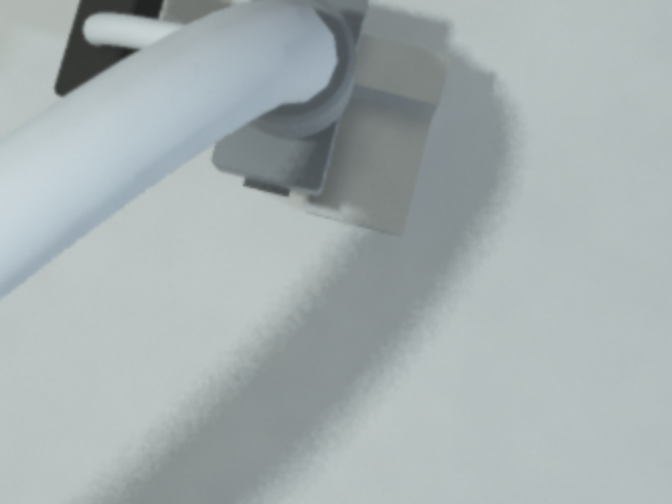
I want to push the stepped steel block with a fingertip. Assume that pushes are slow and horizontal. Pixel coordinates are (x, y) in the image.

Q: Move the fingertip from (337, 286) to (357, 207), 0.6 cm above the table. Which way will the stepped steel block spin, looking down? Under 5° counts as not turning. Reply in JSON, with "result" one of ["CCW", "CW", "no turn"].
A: {"result": "no turn"}
